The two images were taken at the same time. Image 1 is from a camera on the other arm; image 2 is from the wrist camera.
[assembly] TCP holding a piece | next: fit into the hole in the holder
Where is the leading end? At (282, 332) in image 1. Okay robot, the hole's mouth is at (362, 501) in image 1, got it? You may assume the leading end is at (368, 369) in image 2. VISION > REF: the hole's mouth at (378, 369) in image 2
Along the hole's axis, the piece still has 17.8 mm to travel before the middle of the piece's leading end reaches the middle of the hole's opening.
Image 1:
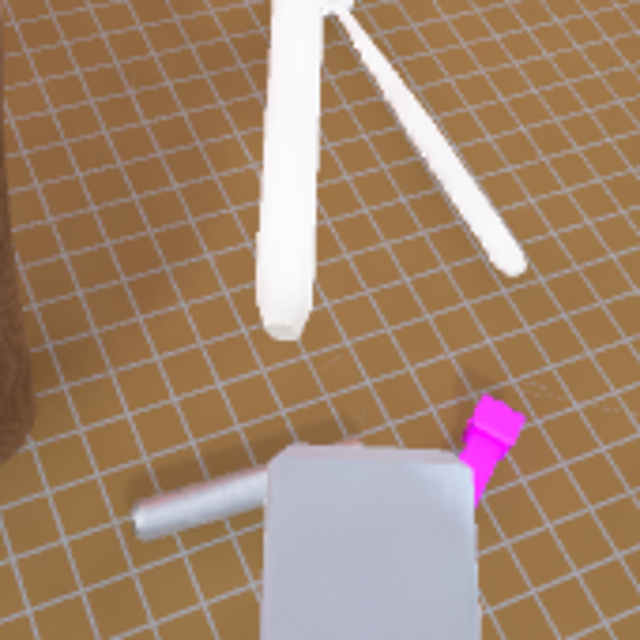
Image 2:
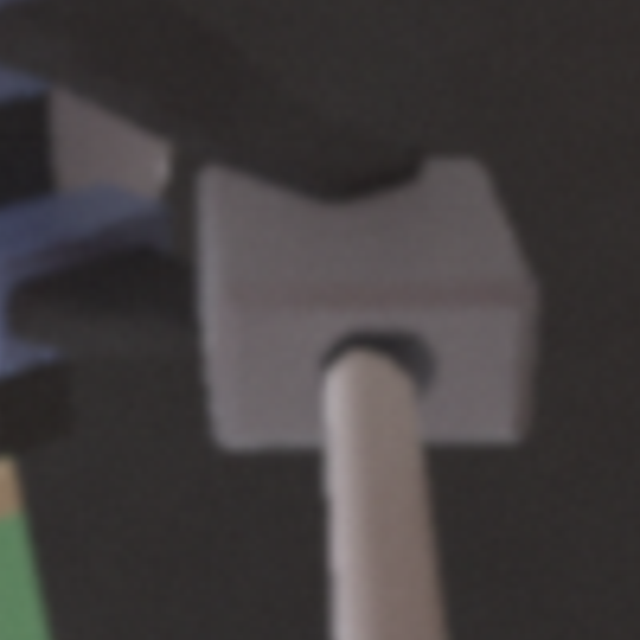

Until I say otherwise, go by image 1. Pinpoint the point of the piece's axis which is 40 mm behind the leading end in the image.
(296, 44)
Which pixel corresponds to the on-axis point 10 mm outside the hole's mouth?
(363, 412)
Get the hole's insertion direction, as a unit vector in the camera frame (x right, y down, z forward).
[-0.07, 0.79, -0.60]
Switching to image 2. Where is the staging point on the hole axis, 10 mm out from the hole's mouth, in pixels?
(390, 414)
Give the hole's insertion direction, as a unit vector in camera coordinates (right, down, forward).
[-0.07, -0.33, 0.94]
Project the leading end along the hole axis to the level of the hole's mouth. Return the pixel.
(348, 291)
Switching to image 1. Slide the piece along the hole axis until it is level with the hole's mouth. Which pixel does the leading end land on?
(274, 485)
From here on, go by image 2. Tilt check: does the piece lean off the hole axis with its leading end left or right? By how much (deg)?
right, 4°
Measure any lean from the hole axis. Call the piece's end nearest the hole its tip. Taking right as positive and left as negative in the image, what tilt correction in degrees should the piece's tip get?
-4°
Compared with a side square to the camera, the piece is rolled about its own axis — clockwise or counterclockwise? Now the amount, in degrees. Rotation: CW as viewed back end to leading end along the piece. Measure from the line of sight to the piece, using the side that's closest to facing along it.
clockwise, 25°
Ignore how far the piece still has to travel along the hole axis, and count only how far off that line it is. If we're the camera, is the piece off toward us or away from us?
toward us
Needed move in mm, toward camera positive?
-9.7 mm
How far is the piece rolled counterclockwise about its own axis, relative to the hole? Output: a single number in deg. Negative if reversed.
-19
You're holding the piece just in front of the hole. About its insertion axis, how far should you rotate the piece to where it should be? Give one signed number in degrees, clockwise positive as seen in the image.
-19°
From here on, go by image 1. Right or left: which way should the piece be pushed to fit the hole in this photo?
It should be pushed to the right.
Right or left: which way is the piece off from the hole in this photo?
It's off to the left.
